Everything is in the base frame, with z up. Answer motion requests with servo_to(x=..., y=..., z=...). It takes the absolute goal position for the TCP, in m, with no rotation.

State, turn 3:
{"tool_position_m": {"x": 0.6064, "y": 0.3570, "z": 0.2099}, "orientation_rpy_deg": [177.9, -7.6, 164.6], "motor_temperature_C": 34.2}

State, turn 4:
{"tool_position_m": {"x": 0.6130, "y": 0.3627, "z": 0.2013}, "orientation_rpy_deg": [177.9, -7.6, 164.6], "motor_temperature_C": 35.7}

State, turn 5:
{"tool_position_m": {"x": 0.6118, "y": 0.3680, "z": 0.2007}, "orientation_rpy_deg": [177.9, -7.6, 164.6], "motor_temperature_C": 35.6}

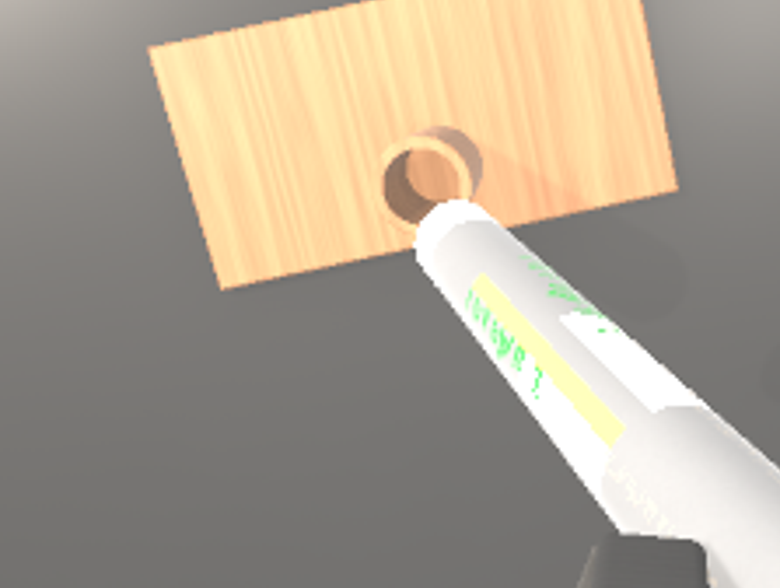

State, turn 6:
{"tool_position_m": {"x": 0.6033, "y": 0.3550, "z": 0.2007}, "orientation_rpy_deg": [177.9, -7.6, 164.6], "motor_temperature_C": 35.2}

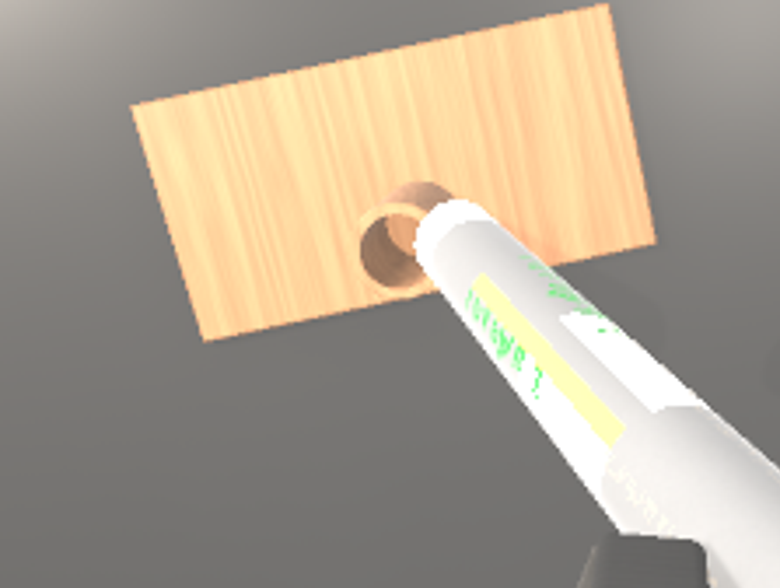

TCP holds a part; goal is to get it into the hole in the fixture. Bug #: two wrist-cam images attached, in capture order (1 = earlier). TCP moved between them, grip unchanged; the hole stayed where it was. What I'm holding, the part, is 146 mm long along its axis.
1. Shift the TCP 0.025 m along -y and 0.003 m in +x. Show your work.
Now at {"x": 0.6033, "y": 0.3550, "z": 0.2007}
Move by {"x": 0.0030, "y": -0.0250, "z": 0.0000}
x: 0.6033 + 0.0030 = 0.6063
y: 0.3550 - 0.0250 = 0.3300
z: 0.2007 + 0.0000 = 0.2007
Final answer: servo_to(x=0.6063, y=0.3300, z=0.2007)
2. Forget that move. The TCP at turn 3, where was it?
{"x": 0.6064, "y": 0.3570, "z": 0.2099}
